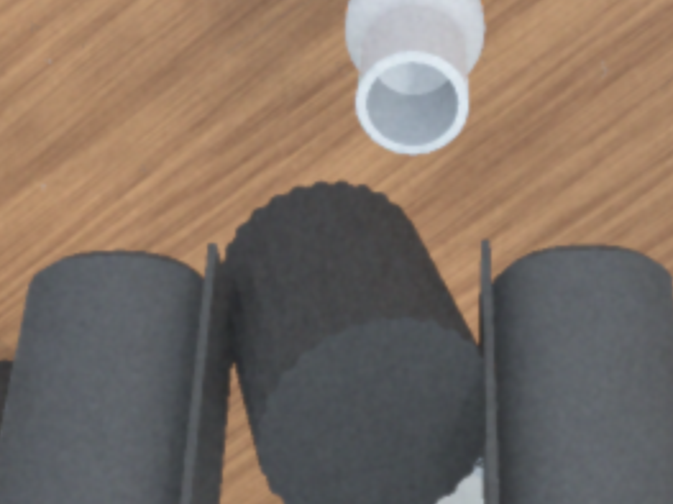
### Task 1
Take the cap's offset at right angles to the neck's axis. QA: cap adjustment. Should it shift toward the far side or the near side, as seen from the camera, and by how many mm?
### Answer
Near side, 6.4 mm
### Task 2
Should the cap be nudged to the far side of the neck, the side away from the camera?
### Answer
No
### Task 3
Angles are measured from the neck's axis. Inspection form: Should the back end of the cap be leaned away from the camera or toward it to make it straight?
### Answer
The back end should be leaned 2° away from the camera.
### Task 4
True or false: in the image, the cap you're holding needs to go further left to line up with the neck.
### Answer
False
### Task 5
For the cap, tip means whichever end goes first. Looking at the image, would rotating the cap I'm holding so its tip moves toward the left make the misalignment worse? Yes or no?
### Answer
Yes
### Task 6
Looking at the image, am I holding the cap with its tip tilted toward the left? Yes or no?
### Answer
Yes
